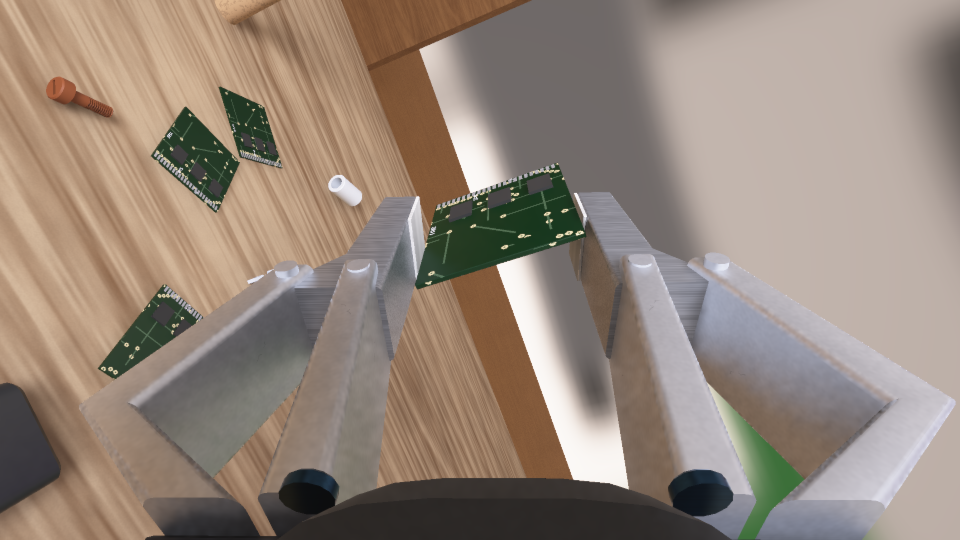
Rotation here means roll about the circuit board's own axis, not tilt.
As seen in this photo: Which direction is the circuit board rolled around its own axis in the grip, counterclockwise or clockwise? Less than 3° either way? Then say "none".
Counterclockwise
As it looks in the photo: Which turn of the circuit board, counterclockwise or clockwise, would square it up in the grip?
Clockwise
